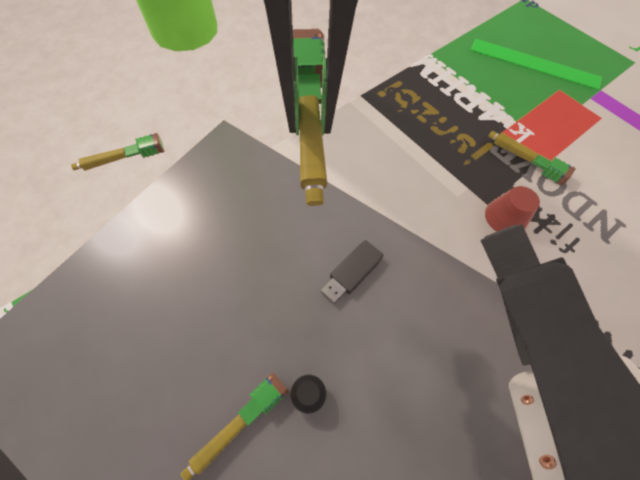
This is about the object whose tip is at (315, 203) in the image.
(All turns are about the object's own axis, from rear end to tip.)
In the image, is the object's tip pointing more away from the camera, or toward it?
Toward
